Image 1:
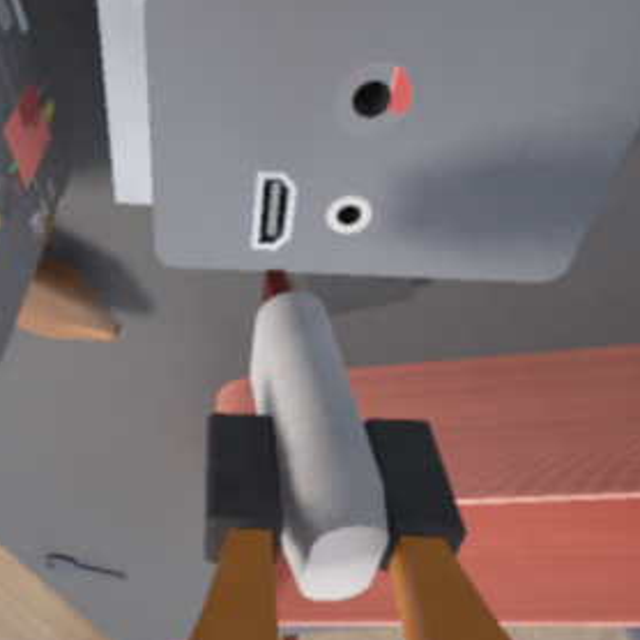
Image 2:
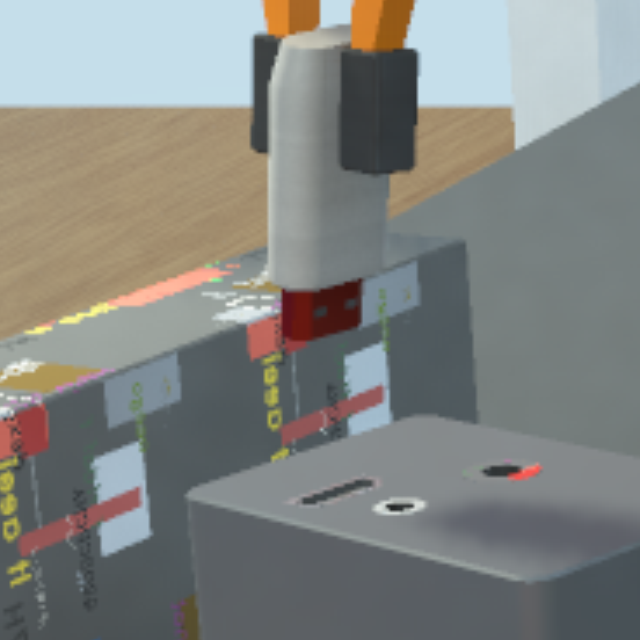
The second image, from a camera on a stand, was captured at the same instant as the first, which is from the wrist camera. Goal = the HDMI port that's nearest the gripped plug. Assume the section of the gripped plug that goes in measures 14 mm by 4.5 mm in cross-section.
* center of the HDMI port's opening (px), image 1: [273, 212]
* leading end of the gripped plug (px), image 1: [275, 303]
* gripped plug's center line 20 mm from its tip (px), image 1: [299, 397]
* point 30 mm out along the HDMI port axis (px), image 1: [275, 322]
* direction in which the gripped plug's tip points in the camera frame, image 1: [-0.05, -0.71, 0.70]
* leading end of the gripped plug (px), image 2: [325, 330]
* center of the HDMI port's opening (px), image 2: [338, 492]
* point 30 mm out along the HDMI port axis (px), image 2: [323, 301]
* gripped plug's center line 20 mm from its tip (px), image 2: [328, 203]
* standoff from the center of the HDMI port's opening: 25.5 mm
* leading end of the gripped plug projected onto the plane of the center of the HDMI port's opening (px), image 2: [338, 492]
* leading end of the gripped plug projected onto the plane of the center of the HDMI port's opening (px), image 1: [273, 212]
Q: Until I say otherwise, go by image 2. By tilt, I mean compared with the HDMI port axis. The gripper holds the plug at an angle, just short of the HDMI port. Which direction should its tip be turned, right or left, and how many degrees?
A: Right, 5.8 degrees
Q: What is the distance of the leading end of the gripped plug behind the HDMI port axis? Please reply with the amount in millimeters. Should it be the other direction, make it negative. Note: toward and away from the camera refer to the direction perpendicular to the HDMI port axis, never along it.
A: 0.0
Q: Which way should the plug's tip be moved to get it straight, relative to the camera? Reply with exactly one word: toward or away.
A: toward
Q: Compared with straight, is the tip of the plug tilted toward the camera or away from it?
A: The tip is tilted 6.5° away from the camera.
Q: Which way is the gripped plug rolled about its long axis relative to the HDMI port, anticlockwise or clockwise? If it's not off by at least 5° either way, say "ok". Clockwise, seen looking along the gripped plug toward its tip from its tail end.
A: ok
